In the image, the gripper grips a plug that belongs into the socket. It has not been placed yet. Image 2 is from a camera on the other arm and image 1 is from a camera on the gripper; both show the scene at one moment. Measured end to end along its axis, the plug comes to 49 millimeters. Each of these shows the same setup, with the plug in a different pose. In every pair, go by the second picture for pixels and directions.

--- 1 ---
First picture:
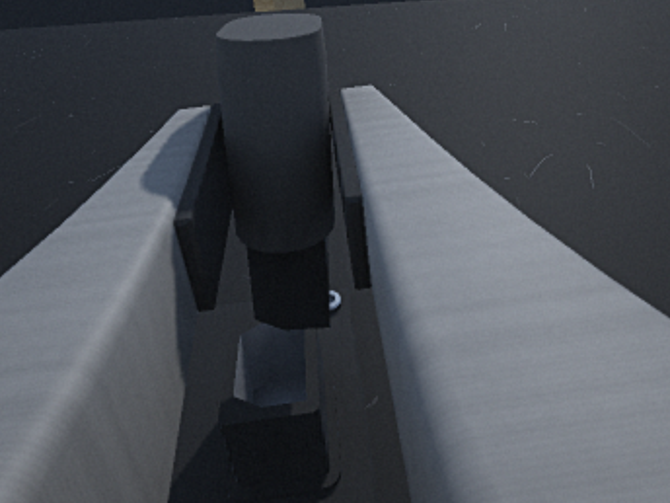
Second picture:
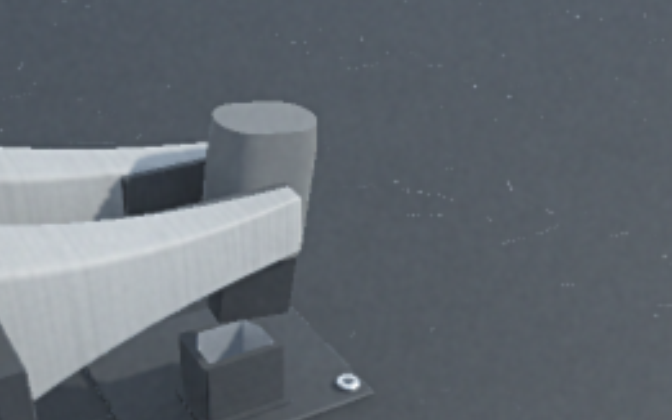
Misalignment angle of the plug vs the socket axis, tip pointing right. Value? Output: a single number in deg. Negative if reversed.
-7.3
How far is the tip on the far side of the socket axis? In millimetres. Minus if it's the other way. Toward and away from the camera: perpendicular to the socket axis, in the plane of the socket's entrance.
-5.6
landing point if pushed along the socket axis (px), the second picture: (245, 351)
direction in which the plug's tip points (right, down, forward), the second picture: [-0.16, 0.79, 0.60]
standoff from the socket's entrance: 14.7 mm

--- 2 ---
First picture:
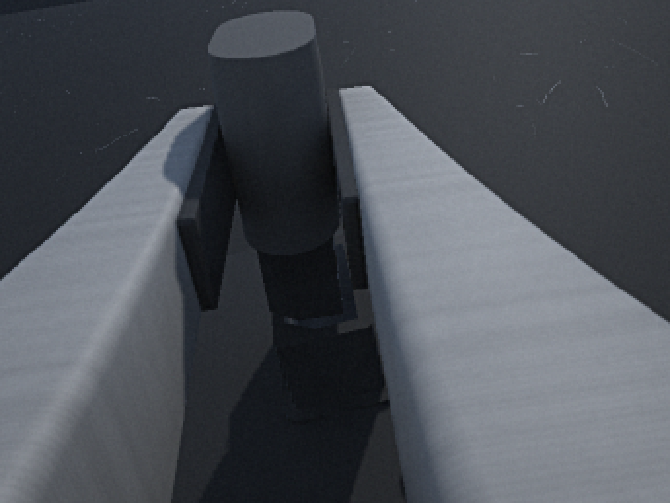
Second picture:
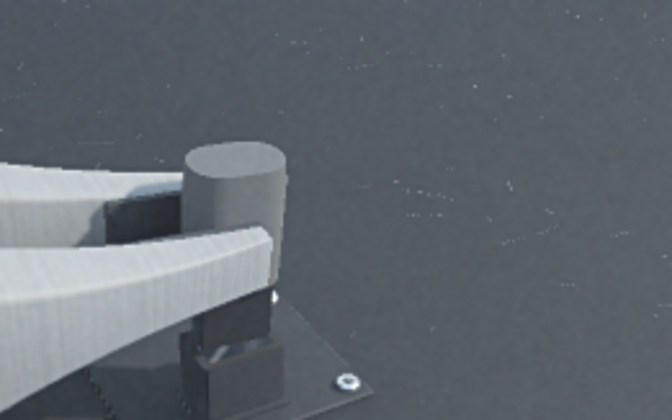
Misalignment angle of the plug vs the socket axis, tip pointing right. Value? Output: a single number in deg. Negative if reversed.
-4.7
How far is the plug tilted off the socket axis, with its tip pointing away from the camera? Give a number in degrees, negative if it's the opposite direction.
2.6
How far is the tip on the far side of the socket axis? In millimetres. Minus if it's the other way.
1.6
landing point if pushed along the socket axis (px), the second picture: (227, 336)
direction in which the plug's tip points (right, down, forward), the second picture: [-0.12, 0.77, 0.63]
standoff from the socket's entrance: 2.1 mm

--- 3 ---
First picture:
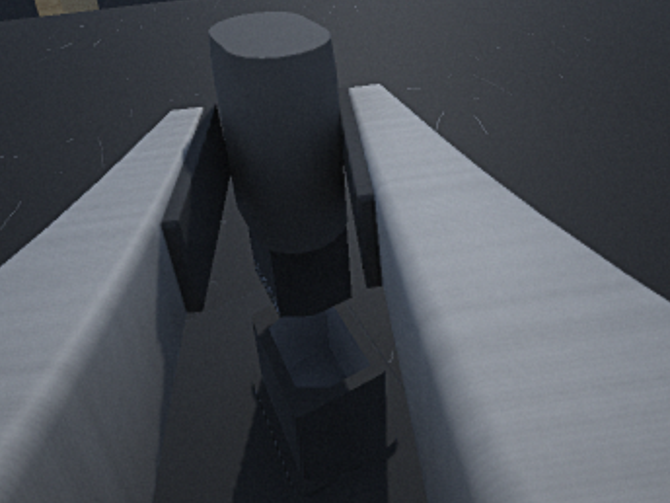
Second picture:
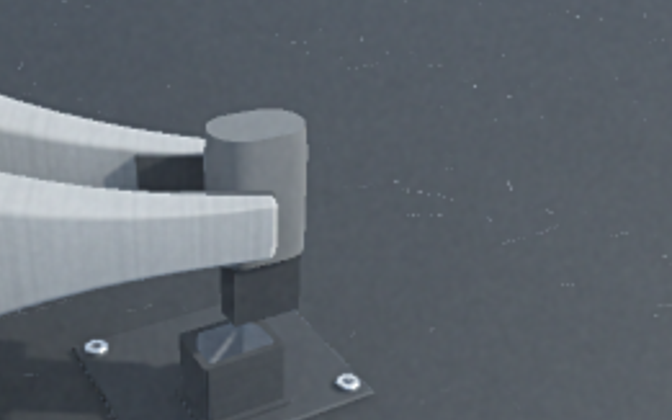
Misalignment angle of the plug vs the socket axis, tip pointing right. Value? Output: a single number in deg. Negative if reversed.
-1.5
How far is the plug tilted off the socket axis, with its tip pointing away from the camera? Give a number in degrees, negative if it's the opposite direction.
-0.7
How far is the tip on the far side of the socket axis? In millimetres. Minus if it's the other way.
2.4
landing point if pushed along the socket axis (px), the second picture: (256, 333)
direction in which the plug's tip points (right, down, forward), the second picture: [-0.06, 0.80, 0.59]
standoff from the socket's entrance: 8.6 mm

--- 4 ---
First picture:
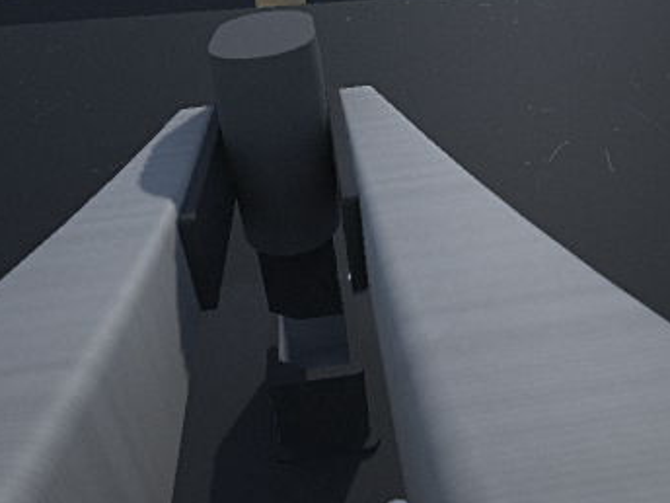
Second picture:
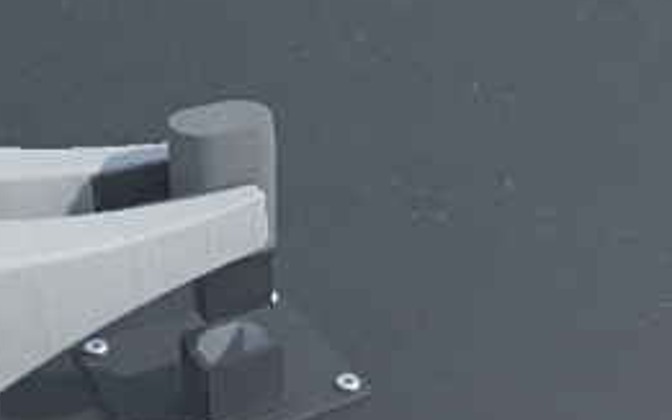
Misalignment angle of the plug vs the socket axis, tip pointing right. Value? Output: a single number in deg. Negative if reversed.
0.0
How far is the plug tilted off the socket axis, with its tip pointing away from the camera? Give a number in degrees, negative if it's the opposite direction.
0.0
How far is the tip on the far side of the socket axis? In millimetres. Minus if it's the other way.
0.0
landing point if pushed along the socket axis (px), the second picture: (231, 339)
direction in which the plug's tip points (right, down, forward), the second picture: [-0.04, 0.80, 0.60]
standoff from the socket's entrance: 11.7 mm

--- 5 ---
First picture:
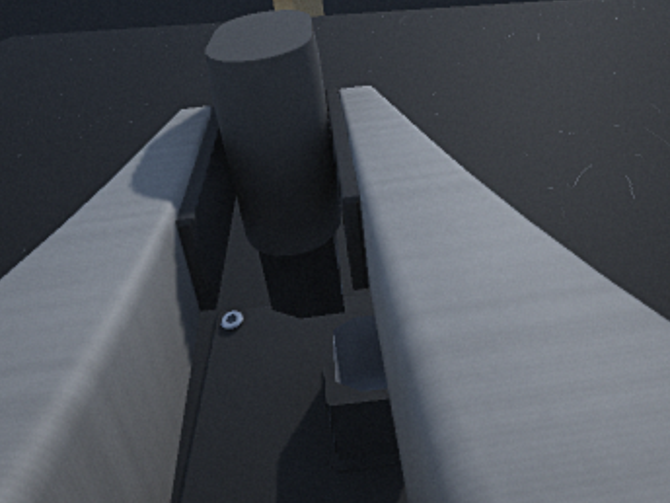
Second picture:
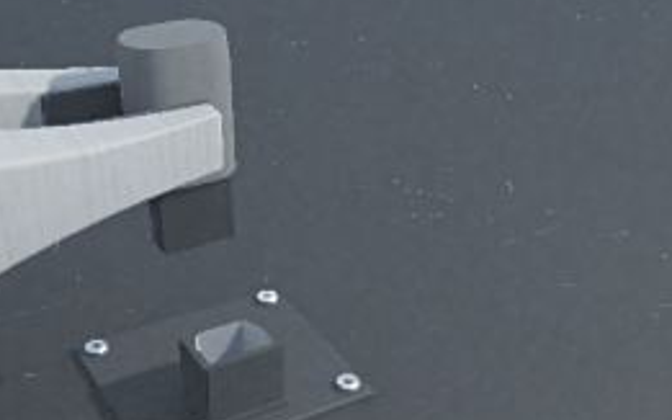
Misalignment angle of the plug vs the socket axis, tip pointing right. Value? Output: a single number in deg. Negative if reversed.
0.6
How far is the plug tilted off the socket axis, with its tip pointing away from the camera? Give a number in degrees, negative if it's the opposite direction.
-0.3
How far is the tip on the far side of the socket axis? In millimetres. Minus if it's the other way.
5.7
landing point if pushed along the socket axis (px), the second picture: (196, 328)
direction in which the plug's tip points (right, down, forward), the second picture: [-0.03, 0.80, 0.60]
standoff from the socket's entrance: 28.4 mm

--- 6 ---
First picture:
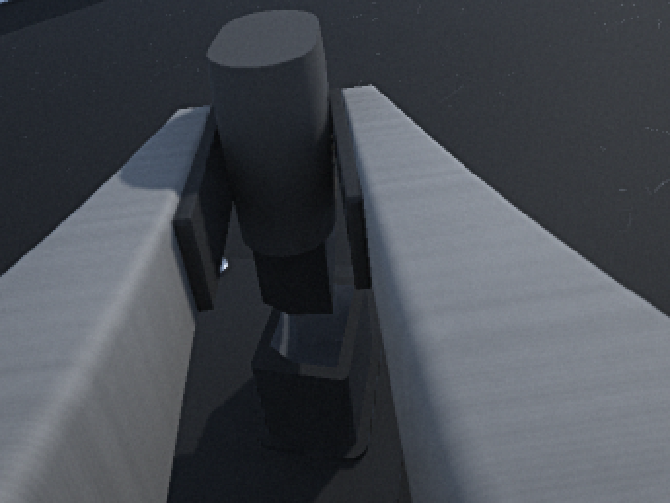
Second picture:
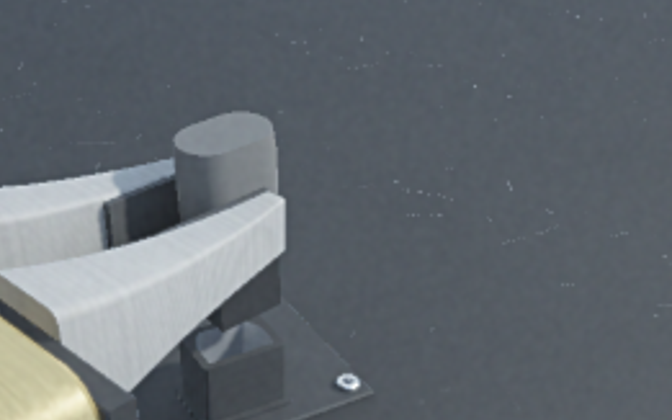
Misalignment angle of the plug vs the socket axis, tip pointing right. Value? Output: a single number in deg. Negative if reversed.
1.7
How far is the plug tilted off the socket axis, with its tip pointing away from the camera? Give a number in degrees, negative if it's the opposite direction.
3.3
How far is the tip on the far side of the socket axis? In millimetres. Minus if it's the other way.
3.3
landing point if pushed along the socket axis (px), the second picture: (238, 331)
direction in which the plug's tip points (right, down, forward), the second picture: [-0.01, 0.76, 0.65]
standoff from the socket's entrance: 7.9 mm
